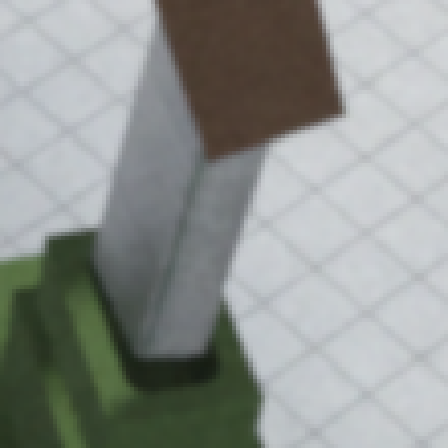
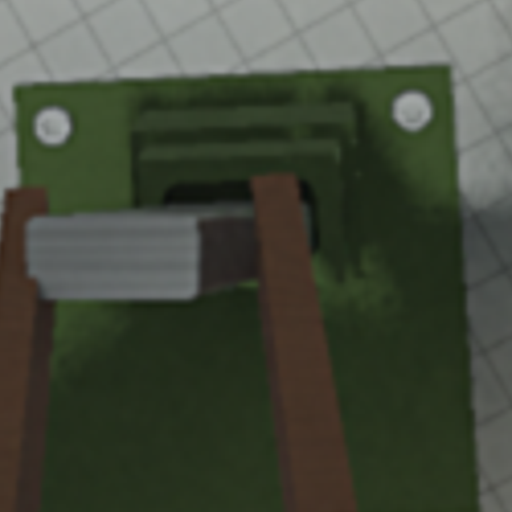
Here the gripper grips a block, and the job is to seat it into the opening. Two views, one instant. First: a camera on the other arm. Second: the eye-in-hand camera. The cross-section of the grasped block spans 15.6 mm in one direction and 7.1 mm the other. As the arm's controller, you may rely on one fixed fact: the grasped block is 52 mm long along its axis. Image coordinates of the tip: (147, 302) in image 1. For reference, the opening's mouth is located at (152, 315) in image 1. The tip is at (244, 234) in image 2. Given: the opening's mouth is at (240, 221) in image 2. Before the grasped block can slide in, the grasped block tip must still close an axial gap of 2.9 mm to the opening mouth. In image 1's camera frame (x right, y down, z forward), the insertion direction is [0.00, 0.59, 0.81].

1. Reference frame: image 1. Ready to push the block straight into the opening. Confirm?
No. Swing the block's tail end 5° to the left and 12° toward the viewer, pivoting on its tip. Shift the block 1 mm away from the viewer. Then slide it straight in.
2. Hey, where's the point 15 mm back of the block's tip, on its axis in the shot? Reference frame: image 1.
(183, 179)
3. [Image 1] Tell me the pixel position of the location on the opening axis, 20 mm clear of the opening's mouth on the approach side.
(175, 179)
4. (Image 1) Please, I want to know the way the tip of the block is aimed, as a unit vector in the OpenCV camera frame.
[-0.13, 0.72, 0.68]
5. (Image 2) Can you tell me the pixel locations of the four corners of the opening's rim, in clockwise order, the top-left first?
(161, 183), (315, 177), (320, 259), (166, 264)
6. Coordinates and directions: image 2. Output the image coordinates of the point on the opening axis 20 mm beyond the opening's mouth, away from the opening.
(229, 259)
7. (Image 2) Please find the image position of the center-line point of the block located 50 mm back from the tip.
(116, 256)
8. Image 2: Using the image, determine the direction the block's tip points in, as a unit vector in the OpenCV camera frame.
[0.31, 0.16, 0.94]
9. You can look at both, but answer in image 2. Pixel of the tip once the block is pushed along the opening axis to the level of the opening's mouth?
(245, 229)
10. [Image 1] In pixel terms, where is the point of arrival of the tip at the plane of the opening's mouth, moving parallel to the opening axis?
(144, 321)
